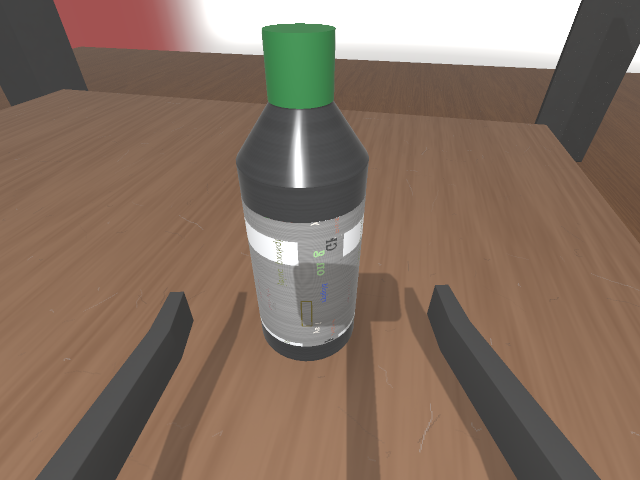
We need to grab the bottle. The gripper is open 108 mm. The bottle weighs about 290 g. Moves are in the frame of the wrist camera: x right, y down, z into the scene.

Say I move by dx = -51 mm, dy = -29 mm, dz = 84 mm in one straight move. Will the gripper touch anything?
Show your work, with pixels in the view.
Path of the gripper's tip: (311, 303) to (240, 239)
Height above the table: 70 mm to 41 mm
After 56 mm, a finger hits the bottle at (359, 249).
Answer: Yes.

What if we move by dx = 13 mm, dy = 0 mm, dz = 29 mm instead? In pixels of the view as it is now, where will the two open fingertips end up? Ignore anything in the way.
(234, 296) and (437, 290)

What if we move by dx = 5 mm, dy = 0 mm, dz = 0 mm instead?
(200, 306) and (441, 300)

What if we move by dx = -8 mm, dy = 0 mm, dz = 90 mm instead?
(225, 282) and (379, 278)

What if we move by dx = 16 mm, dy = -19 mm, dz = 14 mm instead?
(233, 261) and (454, 256)
